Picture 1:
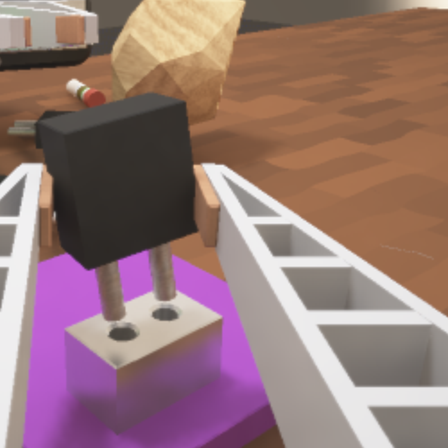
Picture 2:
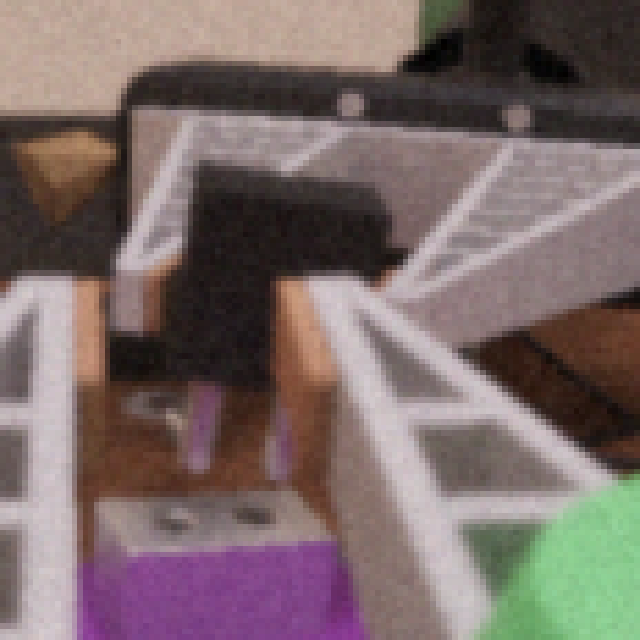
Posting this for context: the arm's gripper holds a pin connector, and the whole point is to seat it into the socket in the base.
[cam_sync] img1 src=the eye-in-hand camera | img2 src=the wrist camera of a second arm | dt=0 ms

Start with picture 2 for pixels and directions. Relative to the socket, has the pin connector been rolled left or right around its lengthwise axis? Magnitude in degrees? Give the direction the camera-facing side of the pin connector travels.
Left, 12.1°
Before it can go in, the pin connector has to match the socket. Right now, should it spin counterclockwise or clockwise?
counterclockwise
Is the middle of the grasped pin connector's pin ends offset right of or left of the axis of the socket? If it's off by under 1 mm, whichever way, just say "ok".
Right
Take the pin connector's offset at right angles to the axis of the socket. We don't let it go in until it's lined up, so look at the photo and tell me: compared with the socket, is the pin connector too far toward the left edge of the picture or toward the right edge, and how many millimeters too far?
Toward the right edge, 2 mm
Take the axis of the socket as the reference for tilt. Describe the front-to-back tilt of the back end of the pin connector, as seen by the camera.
Leaning toward the camera
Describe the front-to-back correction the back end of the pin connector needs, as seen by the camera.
Leaning away from the camera
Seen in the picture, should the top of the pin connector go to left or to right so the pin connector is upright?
left
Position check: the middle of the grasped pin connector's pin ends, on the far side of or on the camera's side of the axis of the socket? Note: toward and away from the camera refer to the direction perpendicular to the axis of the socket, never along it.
Far side
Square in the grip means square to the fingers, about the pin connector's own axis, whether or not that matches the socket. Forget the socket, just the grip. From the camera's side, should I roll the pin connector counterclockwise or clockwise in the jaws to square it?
clockwise
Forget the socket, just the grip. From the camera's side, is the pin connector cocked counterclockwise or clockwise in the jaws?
counterclockwise
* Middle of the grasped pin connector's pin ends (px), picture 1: [140, 305]
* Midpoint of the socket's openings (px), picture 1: [144, 321]
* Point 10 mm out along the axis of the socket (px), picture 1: [144, 279]
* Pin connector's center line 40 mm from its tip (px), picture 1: [112, 118]
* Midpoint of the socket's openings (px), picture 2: [215, 518]
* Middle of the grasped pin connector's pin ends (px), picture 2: [235, 468]
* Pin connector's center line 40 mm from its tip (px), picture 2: [291, 197]
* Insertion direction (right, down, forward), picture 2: [-0.04, 0.97, 0.24]
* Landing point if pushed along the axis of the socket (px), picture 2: [232, 509]
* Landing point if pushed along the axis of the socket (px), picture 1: [140, 331]
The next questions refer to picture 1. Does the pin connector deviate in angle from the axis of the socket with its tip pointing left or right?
Right
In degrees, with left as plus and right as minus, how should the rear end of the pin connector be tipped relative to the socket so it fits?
-7.7°
